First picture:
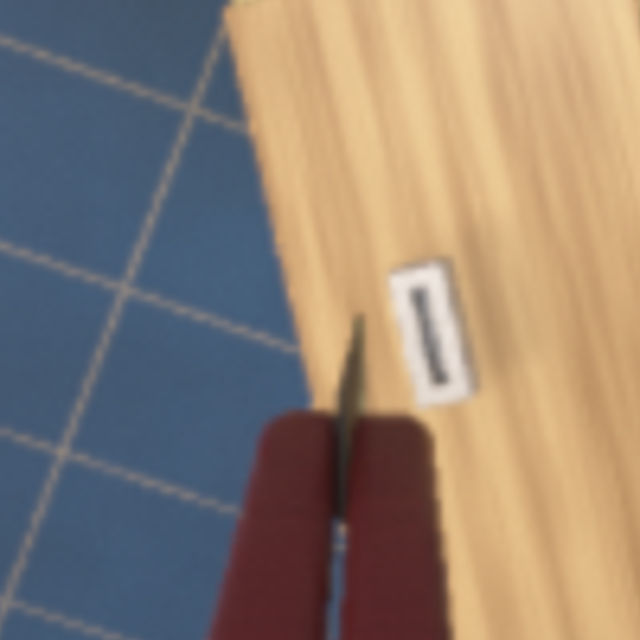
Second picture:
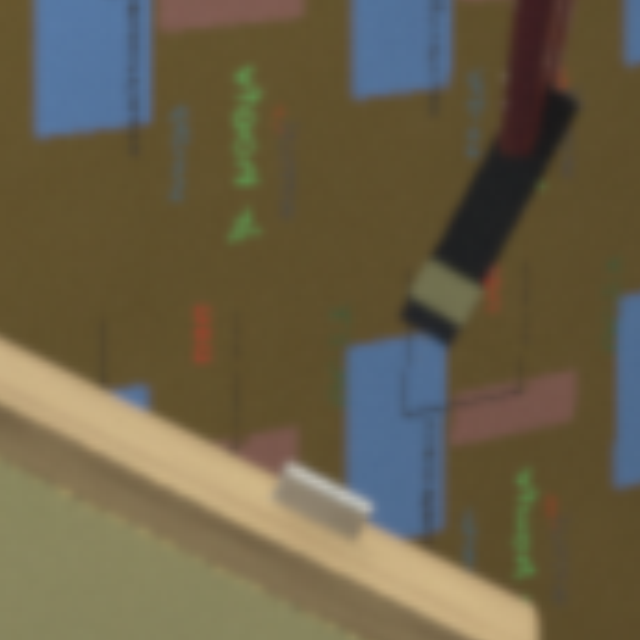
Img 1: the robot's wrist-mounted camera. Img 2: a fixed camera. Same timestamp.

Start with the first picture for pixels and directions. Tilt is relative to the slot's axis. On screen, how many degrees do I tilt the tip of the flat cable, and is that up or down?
3°, up
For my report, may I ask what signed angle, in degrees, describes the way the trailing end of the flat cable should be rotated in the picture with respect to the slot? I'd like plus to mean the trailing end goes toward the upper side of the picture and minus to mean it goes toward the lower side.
-3°
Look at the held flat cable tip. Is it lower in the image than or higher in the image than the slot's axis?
higher
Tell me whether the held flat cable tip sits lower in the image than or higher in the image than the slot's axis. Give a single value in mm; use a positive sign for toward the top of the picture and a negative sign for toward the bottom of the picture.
1.7
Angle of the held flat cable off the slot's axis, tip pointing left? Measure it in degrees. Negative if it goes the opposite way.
11
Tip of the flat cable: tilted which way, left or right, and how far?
11° to the left
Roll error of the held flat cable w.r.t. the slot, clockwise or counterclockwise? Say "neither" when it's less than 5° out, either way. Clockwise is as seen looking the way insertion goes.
clockwise
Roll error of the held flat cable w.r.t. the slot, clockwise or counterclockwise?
clockwise
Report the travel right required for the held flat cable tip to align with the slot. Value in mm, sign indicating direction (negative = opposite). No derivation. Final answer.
0.9
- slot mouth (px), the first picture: (429, 335)
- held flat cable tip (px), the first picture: (360, 367)
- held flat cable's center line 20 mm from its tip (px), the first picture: (352, 405)
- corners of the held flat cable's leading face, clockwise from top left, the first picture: (354, 315), (365, 314), (367, 420), (355, 420)
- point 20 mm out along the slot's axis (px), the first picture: (385, 375)
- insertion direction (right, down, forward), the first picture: [0.18, -0.02, 0.98]
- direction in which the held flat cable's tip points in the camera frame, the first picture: [-0.01, 0.03, 1.00]
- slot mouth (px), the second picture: (329, 486)
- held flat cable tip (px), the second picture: (424, 332)
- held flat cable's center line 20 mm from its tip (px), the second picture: (488, 213)
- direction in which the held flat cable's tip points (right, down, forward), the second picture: [-0.40, 0.83, 0.39]
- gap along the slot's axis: 25.7 mm
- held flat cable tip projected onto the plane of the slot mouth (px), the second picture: (341, 491)
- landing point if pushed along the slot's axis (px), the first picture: (419, 317)
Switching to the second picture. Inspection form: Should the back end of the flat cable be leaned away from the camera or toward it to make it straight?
The back end should be leaned 11° away from the camera.
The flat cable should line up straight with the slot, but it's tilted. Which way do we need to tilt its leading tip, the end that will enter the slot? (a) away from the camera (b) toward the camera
b
